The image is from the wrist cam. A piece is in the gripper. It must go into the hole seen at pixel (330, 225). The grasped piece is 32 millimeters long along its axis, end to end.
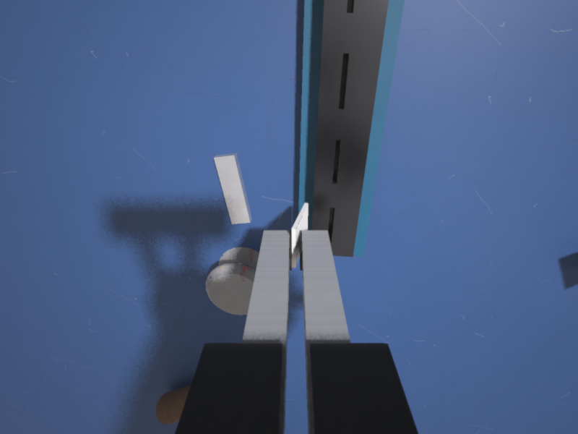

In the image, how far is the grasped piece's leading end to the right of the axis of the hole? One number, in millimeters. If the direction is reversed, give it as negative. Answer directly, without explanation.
-15.3
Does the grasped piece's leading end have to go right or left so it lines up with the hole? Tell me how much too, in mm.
15.3 mm right
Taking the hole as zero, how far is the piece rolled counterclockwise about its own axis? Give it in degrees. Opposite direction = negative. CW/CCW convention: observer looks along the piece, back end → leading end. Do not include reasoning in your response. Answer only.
+1
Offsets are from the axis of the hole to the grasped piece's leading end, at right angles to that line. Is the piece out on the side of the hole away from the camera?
No
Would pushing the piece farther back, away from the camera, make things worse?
No
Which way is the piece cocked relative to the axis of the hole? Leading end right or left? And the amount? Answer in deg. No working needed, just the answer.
8 deg right
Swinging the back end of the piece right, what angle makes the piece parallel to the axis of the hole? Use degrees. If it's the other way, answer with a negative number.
+8
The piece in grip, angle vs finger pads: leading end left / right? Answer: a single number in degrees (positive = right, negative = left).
+14
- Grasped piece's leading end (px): (306, 220)
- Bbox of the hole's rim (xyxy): [327, 207, 334, 242]
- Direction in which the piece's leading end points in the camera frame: [0.24, -0.45, 0.86]
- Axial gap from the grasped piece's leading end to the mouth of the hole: 1.8 mm
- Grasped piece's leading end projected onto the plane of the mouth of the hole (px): (306, 219)
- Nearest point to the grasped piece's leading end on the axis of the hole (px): (330, 227)
